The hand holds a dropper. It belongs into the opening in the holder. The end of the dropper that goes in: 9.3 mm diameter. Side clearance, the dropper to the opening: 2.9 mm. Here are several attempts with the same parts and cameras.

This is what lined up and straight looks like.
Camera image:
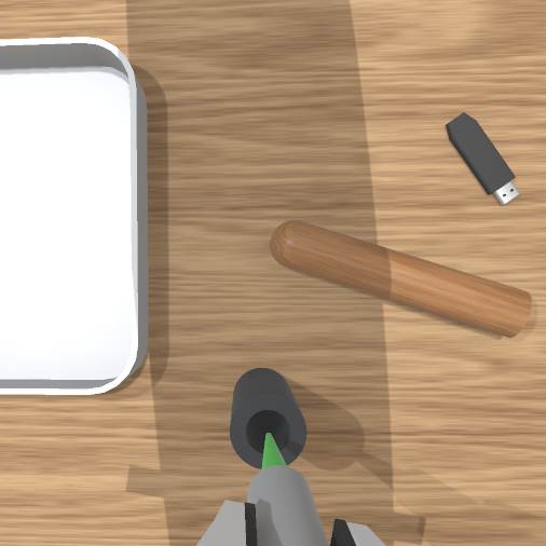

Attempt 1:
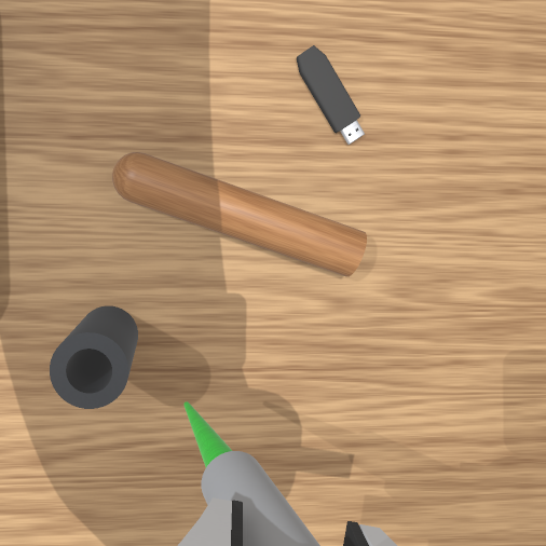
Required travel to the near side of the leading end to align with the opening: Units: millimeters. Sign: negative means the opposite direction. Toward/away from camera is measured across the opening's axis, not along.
4
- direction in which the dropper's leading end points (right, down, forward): [-0.23, -0.15, 0.96]

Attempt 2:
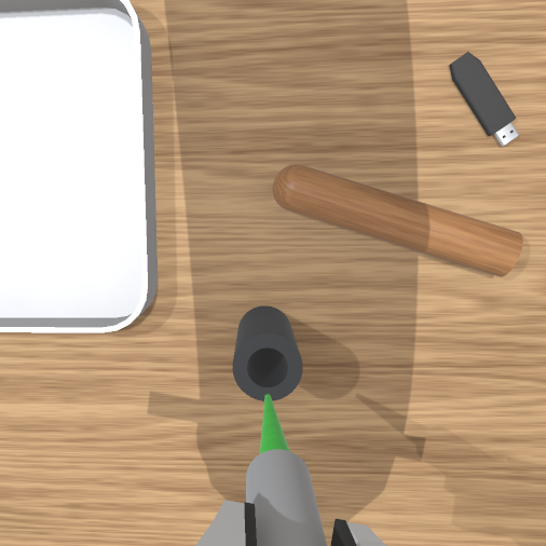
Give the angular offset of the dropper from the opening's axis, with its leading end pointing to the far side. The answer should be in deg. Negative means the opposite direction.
-1.6
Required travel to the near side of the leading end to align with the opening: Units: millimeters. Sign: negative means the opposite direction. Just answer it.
3
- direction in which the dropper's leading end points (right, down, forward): [0.06, -0.19, 0.98]

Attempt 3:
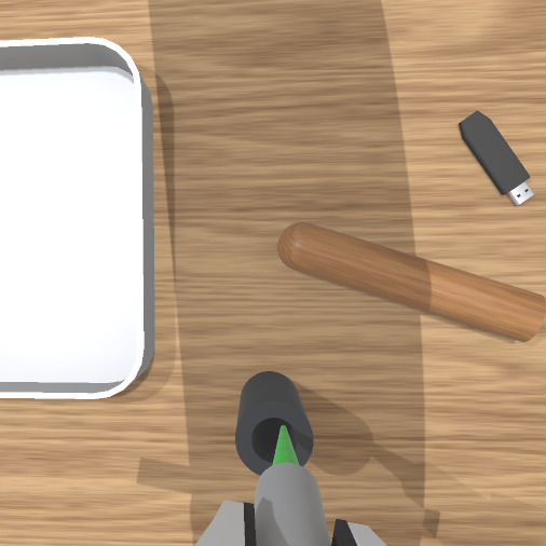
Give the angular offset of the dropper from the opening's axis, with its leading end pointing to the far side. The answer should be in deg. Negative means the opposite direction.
-0.8
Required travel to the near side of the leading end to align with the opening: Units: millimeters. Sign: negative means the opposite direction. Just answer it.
-4
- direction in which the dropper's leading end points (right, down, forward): [0.12, -0.06, 0.99]
